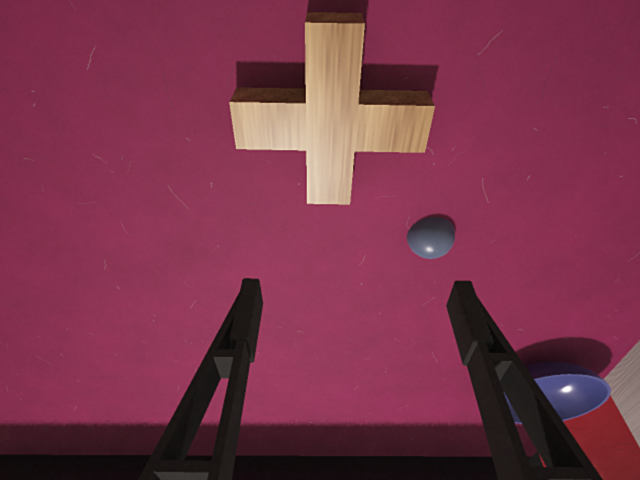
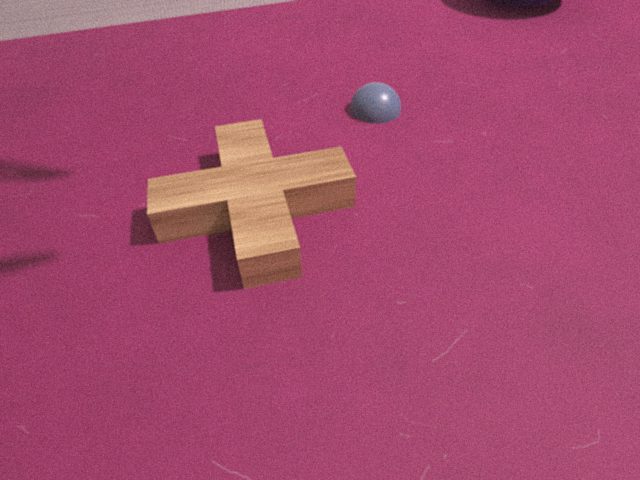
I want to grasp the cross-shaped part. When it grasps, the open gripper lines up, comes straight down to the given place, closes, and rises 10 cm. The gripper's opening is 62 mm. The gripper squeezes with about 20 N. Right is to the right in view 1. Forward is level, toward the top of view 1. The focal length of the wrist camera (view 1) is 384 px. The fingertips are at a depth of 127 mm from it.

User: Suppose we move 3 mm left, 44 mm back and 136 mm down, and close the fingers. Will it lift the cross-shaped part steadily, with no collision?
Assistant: Yes.
